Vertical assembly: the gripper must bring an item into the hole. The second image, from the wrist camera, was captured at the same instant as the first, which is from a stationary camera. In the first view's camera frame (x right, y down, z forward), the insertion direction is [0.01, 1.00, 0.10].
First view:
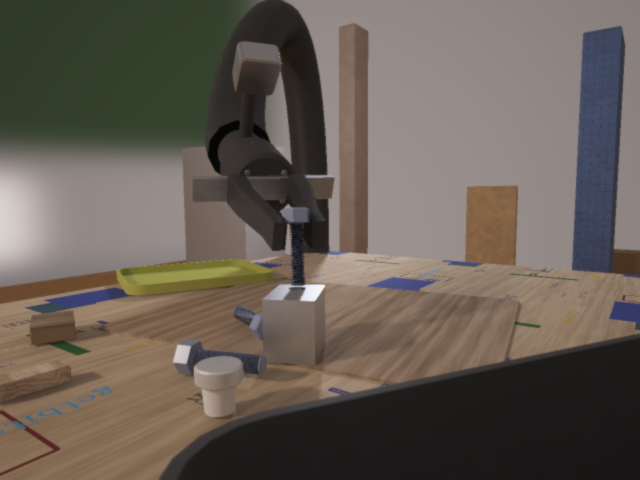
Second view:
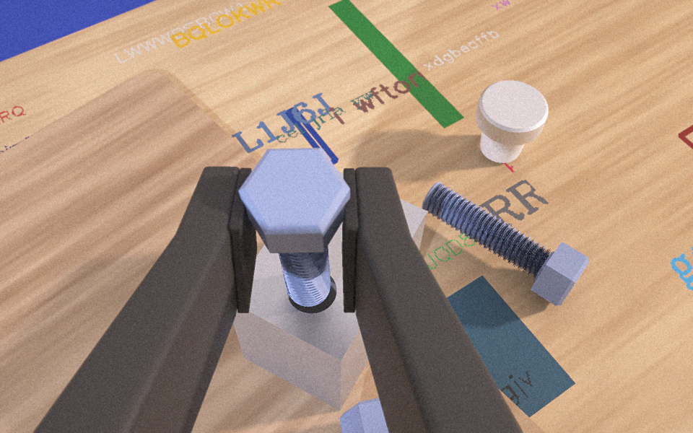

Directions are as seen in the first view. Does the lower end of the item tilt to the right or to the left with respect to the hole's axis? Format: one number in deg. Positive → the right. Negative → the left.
1
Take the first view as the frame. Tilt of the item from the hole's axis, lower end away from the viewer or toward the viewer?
Toward
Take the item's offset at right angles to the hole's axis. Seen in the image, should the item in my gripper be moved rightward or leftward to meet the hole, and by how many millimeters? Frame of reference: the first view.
Leftward, 0.8 mm
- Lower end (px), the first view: [298, 285]
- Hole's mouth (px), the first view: [297, 288]
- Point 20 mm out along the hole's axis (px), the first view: [297, 261]
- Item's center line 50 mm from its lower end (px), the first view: [296, 218]
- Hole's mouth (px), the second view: [311, 290]
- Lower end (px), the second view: [308, 286]
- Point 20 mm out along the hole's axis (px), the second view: [309, 254]
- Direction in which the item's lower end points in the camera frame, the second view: [0.00, 0.43, 0.90]
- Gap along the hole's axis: 2.1 mm
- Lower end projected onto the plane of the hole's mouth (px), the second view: [309, 289]
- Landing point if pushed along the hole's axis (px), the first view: [298, 288]
